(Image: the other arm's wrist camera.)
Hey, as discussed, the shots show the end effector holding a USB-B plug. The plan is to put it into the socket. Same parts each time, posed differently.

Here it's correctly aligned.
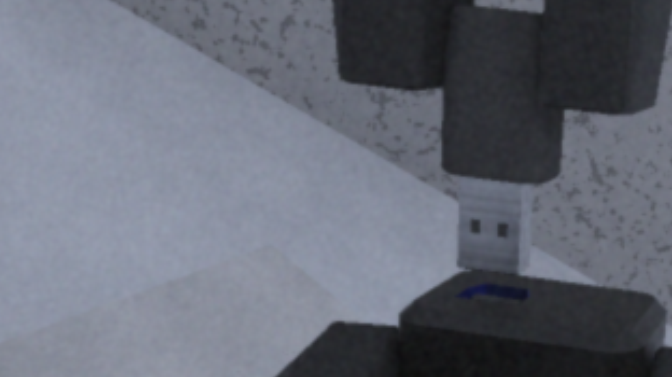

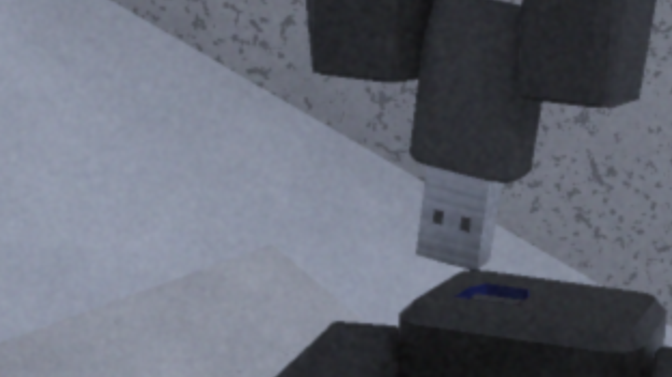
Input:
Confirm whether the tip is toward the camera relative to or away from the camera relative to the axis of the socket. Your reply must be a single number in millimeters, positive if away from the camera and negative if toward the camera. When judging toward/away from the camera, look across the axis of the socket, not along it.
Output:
-0.4

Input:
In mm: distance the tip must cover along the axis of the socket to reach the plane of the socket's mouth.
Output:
4.9 mm

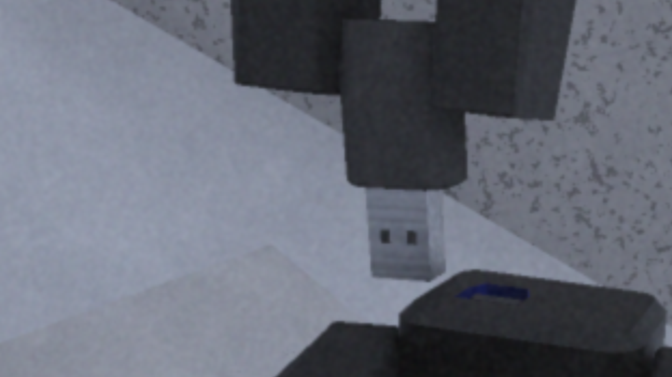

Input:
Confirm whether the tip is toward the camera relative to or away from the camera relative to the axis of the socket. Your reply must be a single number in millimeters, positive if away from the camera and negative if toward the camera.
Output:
4.2

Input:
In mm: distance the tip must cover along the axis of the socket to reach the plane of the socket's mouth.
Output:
1.2 mm

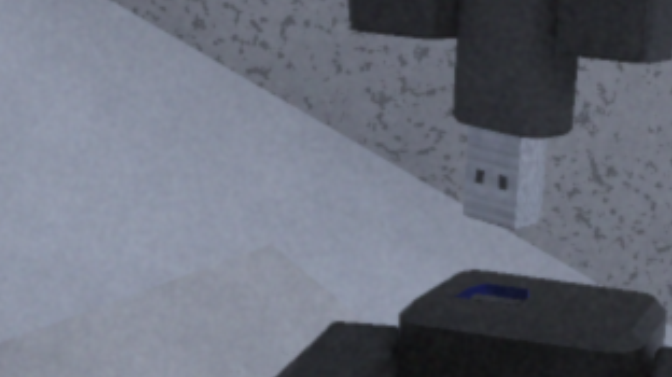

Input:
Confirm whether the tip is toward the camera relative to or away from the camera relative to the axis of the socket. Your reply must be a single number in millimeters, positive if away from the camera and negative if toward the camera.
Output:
1.1

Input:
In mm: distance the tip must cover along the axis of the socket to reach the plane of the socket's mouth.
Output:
9.8 mm

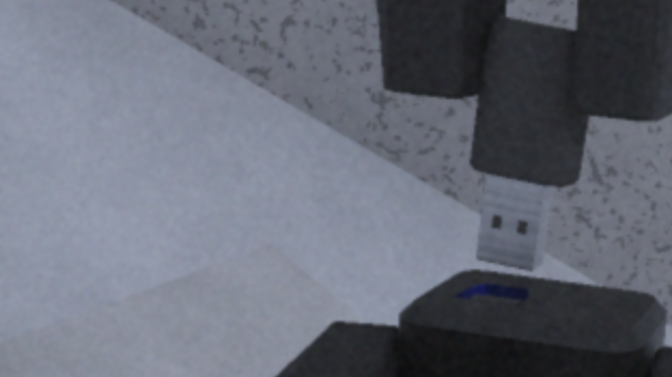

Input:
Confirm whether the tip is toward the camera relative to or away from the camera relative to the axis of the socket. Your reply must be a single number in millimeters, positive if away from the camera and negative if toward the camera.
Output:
8.1

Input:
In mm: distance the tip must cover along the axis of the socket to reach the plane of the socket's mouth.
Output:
2.3 mm

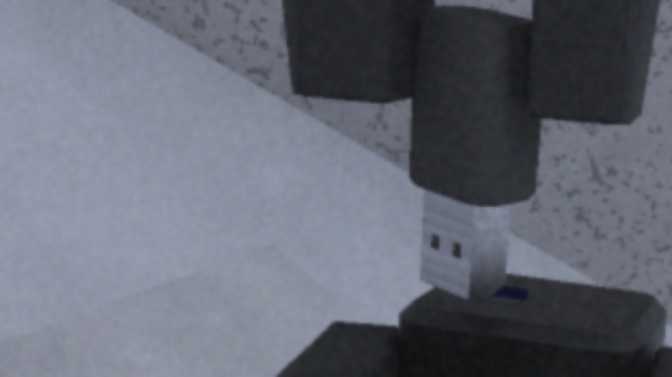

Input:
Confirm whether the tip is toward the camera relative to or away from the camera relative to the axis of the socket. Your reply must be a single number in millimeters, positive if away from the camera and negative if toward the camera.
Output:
-8.2

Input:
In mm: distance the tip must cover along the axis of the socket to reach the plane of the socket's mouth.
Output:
3.5 mm
